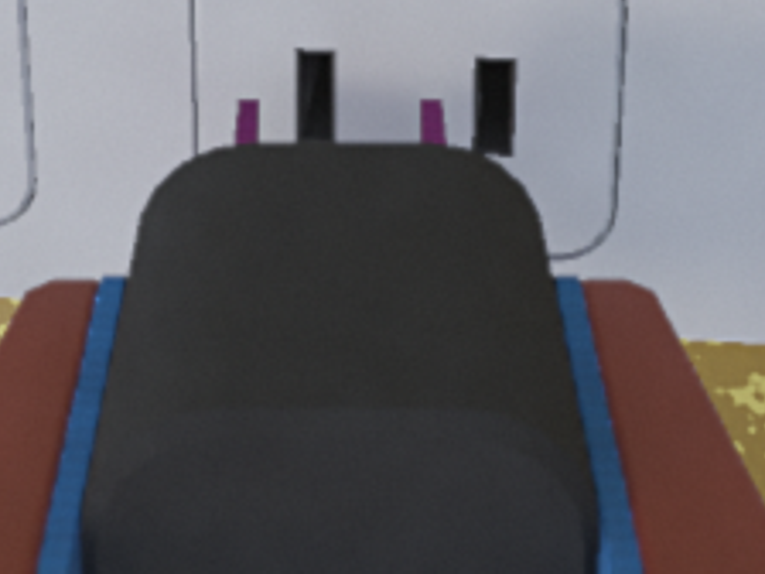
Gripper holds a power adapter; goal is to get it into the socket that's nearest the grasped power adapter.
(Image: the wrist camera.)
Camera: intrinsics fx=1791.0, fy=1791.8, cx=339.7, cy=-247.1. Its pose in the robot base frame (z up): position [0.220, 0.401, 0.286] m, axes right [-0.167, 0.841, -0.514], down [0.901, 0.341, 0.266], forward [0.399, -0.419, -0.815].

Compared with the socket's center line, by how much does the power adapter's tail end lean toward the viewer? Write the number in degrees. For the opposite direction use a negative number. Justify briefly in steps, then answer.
If it were straight, the power adapter would be seen about 31° from end-on
It's seen about 30° from end-on
Its tail end leans 31 - 30 = 1° toward the viewer, so its leading end points away from the viewer
Answer: 1
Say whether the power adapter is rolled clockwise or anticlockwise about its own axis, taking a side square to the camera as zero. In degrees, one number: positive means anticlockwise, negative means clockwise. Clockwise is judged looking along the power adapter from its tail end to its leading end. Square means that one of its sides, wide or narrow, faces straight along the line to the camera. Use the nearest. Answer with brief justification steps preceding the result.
Across its leading end, its midline runs from (239, 137) to (441, 137)
Square to the camera, that would run from (239, 137) to (441, 137)
So it's rolled about 0°
Answer: 0
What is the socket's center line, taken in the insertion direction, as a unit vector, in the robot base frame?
[0.08, -0.42, -0.90]
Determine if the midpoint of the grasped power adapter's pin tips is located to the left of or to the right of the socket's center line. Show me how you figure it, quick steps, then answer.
Leading end at (340, 137), socket at (404, 102)
Gap along the axis ≈ 2.4 mm
Pushed straight in, it lands at (343, 119)
Its miss has a component of 57.6 px to the left
Scale that way ≈ 14.03 px/mm
Offset = 57.6 / 14.03 = 4.1 mm
Answer: Left
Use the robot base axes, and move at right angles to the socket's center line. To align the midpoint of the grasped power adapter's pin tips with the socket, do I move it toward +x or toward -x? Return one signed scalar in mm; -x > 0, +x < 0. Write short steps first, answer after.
Move to the right ≈ 4.1 mm, along [-0.04, 0.91, -0.42]
Move away from the viewer ≈ -2.2 mm, along [1.00, 0.07, 0.06]
x: 4.1 × -0.04 + -2.2 × 1.0 = -2.4 mm
Answer: 2.4
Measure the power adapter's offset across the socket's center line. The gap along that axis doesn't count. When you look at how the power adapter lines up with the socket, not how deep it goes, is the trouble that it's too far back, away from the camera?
Yes
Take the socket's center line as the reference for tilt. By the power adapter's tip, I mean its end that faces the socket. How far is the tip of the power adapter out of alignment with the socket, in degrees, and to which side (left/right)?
6 degrees, left
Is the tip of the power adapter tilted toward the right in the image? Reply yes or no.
no
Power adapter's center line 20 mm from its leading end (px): (340, 306)
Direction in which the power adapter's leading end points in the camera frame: [0.00, -0.30, 0.95]
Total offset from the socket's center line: 4.6 mm
